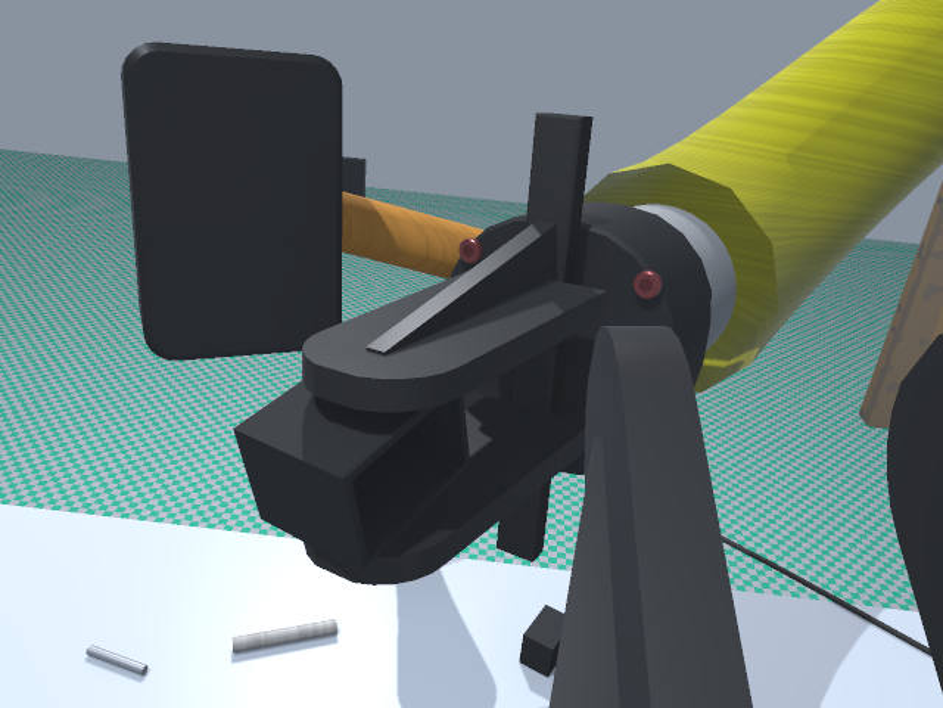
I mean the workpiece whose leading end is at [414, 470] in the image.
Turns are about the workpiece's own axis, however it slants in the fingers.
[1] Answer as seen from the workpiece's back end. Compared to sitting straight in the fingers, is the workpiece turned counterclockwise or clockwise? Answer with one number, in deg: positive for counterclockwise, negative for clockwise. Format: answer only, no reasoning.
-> -15
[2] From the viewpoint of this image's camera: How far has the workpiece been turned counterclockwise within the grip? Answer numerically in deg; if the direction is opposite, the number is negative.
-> 15
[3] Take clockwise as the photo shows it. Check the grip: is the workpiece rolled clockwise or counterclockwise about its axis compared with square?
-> Counterclockwise
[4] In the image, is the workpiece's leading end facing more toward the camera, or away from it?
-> Toward
